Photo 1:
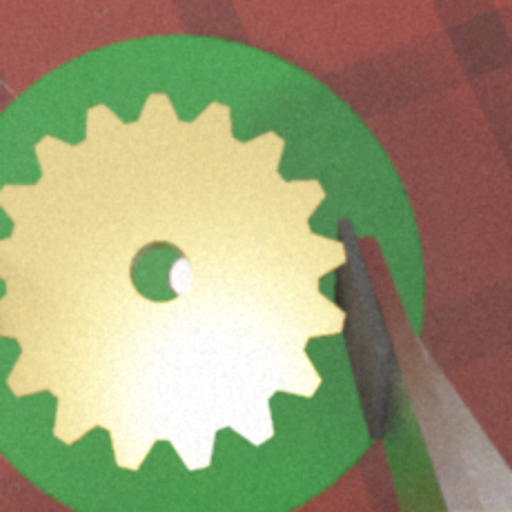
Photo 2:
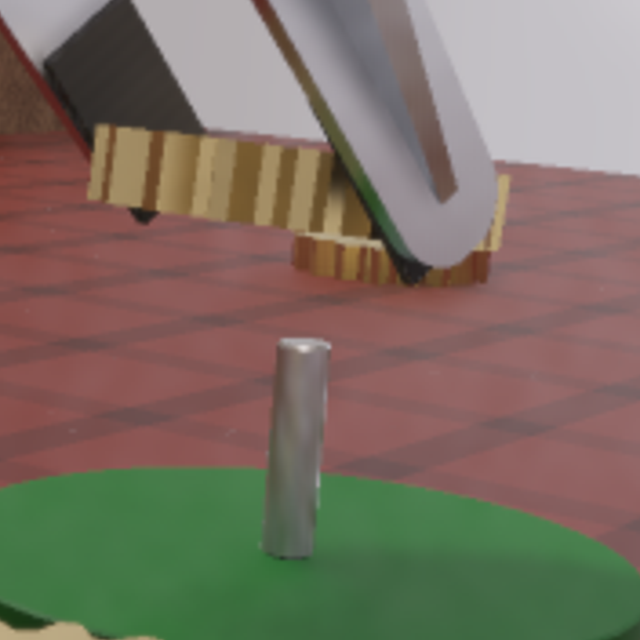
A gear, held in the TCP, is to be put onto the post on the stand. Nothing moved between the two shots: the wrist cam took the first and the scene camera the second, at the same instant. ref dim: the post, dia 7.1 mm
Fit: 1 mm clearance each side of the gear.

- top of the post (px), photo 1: (189, 277)
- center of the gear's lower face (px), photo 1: (162, 278)
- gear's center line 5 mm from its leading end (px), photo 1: (161, 275)
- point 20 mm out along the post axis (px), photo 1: (192, 277)
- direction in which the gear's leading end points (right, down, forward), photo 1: [0.07, 0.34, 0.94]
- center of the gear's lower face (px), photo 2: (291, 224)
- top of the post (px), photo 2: (304, 342)
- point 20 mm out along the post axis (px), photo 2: (317, 188)
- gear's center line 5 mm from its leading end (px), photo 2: (296, 185)
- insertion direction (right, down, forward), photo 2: [-0.05, 0.97, 0.25]
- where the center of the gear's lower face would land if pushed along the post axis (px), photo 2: (282, 336)
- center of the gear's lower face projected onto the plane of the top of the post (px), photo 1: (162, 278)

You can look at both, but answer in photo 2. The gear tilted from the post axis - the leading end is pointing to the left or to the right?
left

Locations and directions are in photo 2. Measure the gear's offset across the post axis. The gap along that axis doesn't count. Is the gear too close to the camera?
No.

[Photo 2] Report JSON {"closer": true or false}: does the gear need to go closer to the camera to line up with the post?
{"closer": true}

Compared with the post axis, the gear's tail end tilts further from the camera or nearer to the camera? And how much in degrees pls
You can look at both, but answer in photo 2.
further, 5°

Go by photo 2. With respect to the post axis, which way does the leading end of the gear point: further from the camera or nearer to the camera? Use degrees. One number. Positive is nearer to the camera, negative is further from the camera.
+5

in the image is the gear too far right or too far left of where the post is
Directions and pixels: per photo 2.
too far left

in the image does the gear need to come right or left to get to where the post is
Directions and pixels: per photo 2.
right
